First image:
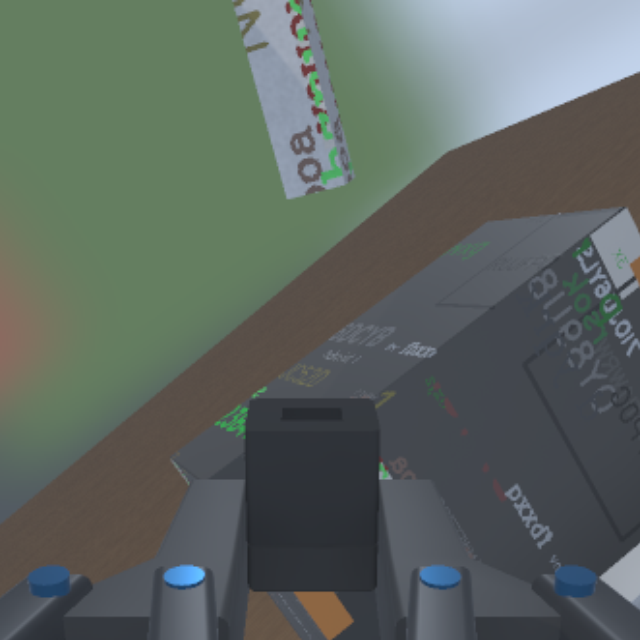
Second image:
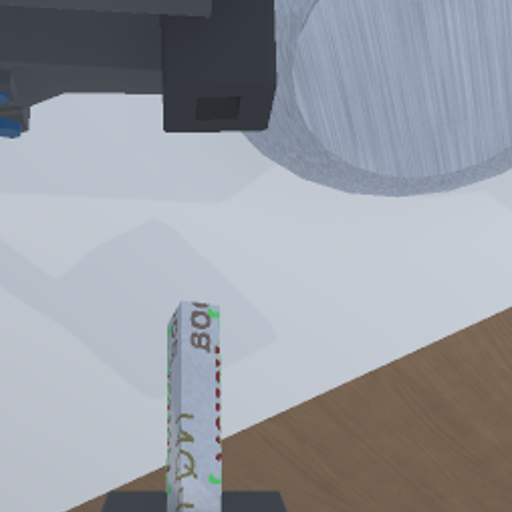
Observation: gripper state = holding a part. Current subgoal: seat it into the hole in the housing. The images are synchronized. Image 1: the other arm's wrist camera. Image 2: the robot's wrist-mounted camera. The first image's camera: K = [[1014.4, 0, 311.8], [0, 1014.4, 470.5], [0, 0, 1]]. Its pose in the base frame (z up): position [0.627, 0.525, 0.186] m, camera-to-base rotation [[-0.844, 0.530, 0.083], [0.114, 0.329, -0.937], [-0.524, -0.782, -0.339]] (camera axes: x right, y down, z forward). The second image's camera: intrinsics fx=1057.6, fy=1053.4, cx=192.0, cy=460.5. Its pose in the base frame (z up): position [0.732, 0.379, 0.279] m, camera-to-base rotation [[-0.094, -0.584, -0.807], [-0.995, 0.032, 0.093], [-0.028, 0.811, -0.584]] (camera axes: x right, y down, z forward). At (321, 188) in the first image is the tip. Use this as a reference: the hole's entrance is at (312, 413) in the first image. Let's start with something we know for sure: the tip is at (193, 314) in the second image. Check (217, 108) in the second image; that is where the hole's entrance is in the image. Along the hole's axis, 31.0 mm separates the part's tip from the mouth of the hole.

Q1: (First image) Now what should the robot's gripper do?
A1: Swing the part's back end 15 degrees right, pivoting on its tip. Turn it 16 degrees counterclockwise, as seen from its back end. Move the part 1 mm left and 4 mm farther from the camera. Then slide it straight in.
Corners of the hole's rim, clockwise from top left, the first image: (282, 407), (341, 407), (342, 420), (281, 420)
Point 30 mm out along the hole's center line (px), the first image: (311, 194)
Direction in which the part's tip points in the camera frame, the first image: [0.26, 0.90, 0.35]
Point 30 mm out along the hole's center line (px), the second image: (223, 305)
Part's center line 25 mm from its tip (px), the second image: (193, 473)
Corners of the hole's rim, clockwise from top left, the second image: (196, 97), (240, 96), (237, 119), (195, 120)
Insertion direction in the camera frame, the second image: [-0.03, -1.00, 0.07]
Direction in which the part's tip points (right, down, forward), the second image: [0.00, -0.94, 0.33]
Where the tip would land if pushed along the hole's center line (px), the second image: (187, 112)
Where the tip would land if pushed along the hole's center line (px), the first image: (320, 422)

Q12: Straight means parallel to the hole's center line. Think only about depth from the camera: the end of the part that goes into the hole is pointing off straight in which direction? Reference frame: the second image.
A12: Away from the camera
